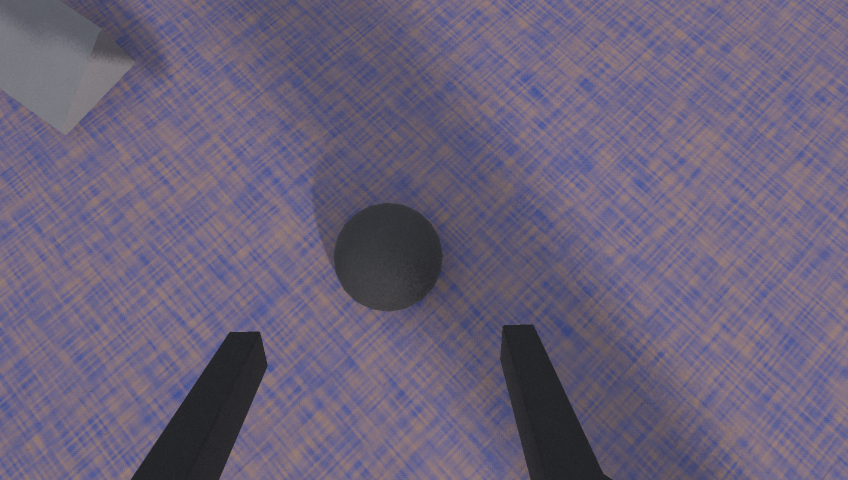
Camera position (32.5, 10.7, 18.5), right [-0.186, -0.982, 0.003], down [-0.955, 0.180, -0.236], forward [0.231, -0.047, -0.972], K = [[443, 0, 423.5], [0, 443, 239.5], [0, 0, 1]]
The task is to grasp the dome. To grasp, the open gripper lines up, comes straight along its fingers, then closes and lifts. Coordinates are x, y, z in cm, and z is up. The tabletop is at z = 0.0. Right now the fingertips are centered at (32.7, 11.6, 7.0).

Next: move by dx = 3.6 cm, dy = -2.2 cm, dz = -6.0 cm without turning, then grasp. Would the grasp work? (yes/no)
no
